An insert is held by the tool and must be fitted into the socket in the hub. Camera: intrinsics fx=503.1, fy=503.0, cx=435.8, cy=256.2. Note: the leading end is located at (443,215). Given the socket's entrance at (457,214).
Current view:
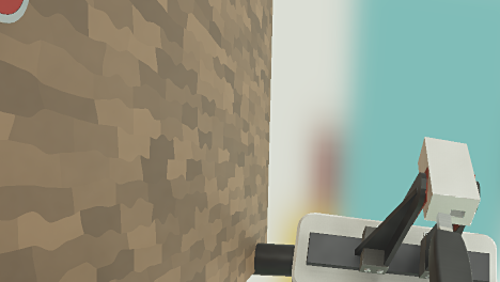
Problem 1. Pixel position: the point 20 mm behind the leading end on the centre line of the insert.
(447,246)
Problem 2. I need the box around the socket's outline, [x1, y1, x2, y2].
[449, 209, 465, 218]
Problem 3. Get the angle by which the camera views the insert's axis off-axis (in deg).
40°
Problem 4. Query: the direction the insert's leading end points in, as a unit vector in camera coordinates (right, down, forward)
[-0.07, -0.70, 0.71]
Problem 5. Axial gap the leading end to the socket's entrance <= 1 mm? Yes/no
no
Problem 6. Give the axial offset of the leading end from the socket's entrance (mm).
7.9 mm
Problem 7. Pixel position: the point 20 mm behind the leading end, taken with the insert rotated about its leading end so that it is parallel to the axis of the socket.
(448,247)
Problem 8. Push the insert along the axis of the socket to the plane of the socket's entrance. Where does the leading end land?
(441,204)
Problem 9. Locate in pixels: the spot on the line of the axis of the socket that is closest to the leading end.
(459,225)
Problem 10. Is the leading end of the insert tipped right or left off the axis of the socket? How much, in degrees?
right, 1°
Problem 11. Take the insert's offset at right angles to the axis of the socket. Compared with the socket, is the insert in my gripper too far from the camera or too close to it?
It's too close to the camera.
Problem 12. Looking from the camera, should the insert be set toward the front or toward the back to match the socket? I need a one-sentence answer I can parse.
It should be set toward the back.
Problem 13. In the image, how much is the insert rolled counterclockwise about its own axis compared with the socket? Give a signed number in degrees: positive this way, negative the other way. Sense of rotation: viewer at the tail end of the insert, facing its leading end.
-4
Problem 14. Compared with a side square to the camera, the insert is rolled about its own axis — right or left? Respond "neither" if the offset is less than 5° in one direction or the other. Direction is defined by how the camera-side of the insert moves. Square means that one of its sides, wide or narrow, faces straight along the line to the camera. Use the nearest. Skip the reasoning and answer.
right
